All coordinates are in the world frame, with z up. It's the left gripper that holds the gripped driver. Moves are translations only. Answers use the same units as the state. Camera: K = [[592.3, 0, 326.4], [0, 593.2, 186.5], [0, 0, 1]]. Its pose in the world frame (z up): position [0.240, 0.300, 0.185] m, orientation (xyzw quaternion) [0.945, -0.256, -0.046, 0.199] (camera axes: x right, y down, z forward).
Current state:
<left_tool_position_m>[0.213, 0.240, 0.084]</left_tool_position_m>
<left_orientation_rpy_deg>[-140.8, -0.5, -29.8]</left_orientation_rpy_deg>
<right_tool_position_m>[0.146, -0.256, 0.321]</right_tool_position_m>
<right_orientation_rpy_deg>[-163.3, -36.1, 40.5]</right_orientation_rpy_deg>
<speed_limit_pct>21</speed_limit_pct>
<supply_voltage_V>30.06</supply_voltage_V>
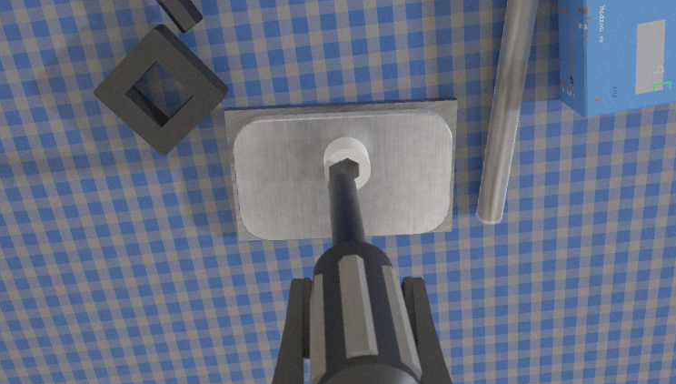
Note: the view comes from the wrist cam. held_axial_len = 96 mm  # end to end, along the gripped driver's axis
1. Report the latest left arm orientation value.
[-140.8, -0.5, -29.8]
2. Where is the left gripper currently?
[0.213, 0.240, 0.084]
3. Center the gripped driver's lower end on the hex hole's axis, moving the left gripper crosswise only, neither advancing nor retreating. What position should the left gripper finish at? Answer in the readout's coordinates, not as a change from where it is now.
[0.215, 0.239, 0.084]
